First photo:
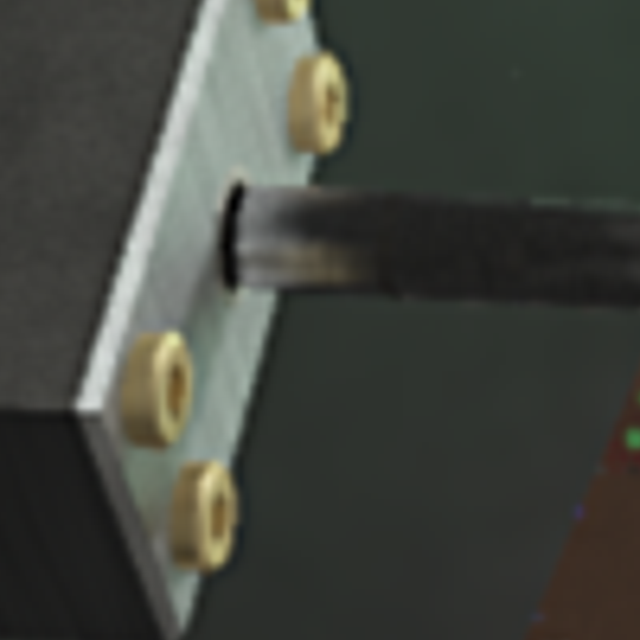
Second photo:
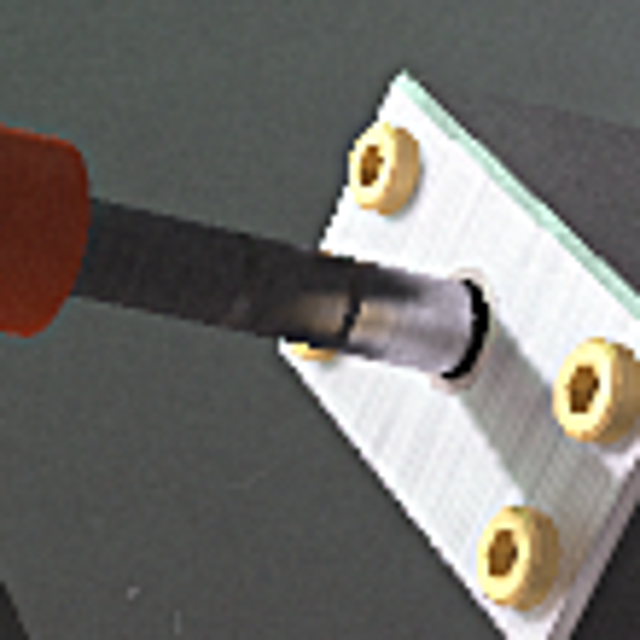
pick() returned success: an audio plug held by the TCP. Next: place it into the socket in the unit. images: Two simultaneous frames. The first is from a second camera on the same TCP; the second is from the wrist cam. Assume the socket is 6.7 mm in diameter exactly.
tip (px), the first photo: (237, 236)
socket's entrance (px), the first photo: (235, 236)
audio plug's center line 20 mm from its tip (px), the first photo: (574, 254)
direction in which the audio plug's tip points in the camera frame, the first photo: [-1.00, -0.05, 0.03]
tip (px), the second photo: (456, 329)
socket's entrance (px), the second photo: (458, 330)
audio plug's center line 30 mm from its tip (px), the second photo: (42, 238)
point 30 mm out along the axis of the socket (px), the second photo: (43, 239)
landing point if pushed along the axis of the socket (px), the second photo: (458, 330)
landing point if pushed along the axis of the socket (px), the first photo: (235, 236)
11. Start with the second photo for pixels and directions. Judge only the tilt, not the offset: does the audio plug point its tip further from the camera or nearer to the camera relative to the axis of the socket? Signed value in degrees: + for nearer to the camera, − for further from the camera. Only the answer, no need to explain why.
0
